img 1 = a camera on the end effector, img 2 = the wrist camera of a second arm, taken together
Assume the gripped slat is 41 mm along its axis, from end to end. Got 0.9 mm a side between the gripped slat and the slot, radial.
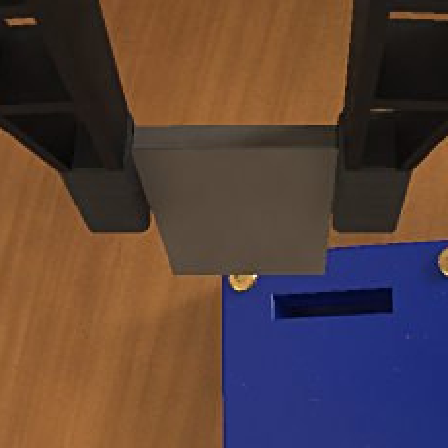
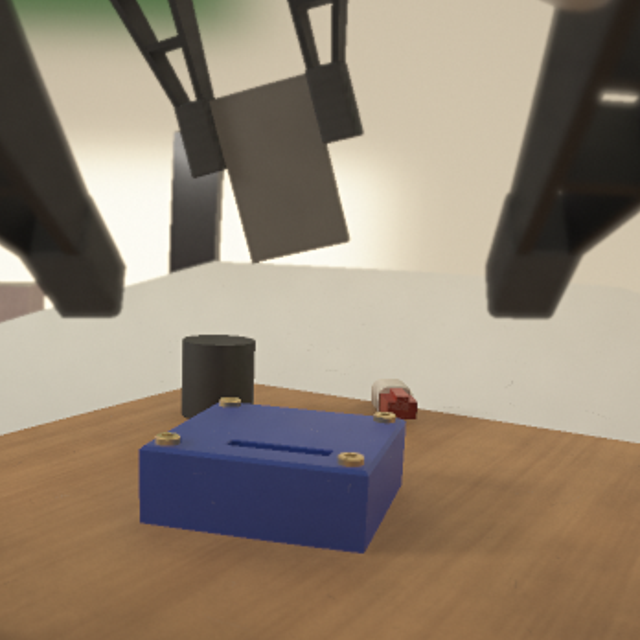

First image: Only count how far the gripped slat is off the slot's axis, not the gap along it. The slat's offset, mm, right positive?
-2.9 mm
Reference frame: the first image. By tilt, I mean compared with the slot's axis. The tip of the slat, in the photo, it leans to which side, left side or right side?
left
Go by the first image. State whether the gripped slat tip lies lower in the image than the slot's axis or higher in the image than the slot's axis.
lower
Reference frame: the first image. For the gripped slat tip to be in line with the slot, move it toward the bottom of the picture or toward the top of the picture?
up
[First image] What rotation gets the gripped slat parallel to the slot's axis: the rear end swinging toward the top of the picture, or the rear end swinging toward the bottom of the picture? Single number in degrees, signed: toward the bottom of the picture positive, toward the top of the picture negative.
9
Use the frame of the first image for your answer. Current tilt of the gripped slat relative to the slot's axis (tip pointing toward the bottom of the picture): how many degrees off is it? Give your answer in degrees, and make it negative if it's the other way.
9
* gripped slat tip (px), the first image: (249, 264)
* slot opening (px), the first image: (331, 303)
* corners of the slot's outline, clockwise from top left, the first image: (272, 295), (391, 287), (392, 311), (272, 318)
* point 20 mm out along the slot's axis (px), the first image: (308, 284)
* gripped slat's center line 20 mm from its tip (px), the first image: (242, 212)
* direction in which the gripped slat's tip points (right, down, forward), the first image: [0.00, 0.30, 0.95]
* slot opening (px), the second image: (278, 447)
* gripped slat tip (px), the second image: (300, 252)
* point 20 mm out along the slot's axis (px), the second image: (281, 368)
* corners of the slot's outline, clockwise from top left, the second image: (225, 444), (232, 439), (332, 450), (327, 455)
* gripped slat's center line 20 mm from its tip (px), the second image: (280, 171)
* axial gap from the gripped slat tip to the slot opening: 48.2 mm
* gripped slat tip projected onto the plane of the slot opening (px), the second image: (292, 446)
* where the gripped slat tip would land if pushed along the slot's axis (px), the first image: (318, 314)
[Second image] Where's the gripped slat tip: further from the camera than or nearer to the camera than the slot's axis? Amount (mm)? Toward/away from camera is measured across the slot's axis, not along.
further, 1.4 mm
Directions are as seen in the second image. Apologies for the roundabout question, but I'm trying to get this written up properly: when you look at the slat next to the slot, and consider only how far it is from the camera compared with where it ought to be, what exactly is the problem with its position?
It's too far from the camera
